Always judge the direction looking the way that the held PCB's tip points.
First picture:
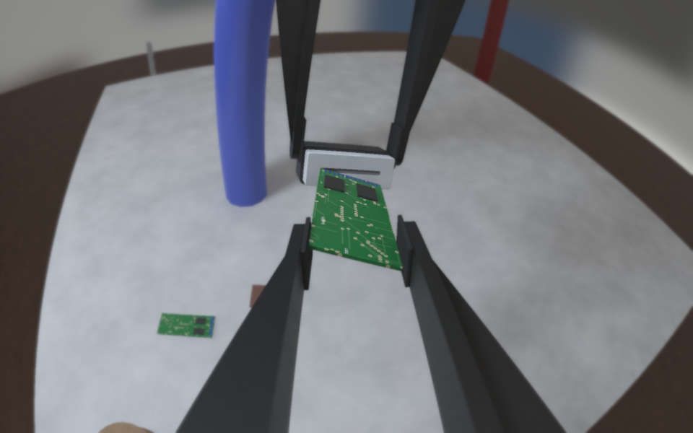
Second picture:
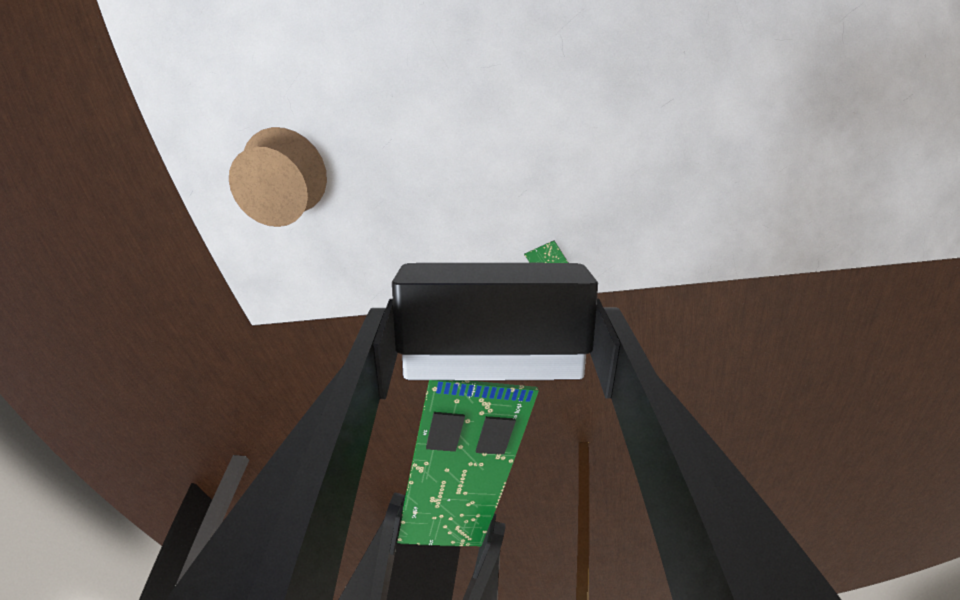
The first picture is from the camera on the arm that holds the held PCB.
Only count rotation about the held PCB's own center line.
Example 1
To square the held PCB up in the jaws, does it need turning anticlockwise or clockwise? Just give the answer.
Anticlockwise

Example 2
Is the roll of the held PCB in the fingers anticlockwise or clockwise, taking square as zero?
Clockwise
